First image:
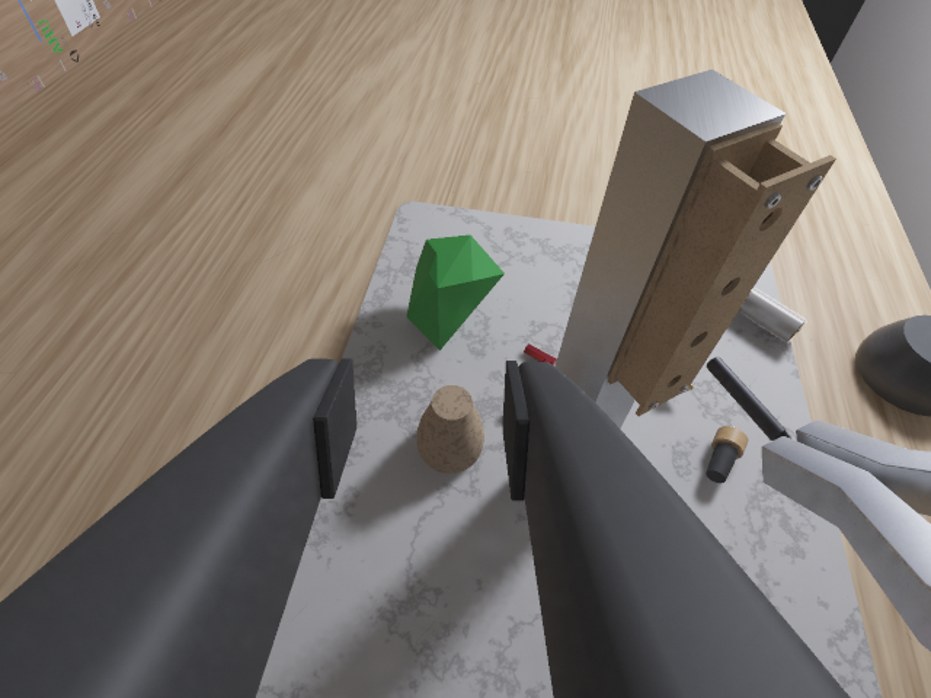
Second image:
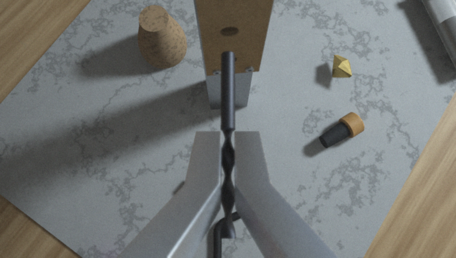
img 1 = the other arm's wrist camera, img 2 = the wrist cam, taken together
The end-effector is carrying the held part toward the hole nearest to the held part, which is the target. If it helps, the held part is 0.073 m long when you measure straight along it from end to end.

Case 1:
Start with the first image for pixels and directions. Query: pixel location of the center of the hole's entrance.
(699,339)
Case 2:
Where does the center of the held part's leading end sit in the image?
(712,361)
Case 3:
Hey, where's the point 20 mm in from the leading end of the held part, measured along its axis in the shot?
(751,405)
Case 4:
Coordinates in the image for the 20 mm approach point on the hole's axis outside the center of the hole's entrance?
(741,379)
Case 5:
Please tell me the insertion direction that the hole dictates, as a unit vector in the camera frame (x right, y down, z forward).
[-0.50, -0.70, 0.51]
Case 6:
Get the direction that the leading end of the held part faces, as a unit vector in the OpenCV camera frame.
[-0.42, -0.73, 0.54]
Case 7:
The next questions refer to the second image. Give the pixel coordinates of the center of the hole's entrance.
(229,31)
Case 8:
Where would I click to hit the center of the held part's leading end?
(227,53)
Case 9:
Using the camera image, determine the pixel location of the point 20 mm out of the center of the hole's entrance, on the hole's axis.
(234,76)
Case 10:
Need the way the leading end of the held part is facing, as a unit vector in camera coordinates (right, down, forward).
[0.00, -0.97, 0.25]
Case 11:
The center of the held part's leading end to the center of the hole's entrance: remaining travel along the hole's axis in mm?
8.8 mm
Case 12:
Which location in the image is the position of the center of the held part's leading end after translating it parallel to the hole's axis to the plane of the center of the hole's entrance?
(226,34)
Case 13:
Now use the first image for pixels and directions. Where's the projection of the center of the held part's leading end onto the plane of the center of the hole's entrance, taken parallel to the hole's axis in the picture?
(694,344)
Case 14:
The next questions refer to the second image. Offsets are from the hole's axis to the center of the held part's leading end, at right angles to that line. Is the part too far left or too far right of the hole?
left
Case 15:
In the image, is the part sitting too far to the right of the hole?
No
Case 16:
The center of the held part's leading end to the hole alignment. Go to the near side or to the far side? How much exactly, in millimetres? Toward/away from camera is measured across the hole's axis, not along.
1.9 mm to the near side
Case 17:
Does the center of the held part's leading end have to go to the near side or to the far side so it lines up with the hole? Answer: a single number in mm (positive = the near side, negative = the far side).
+1.9
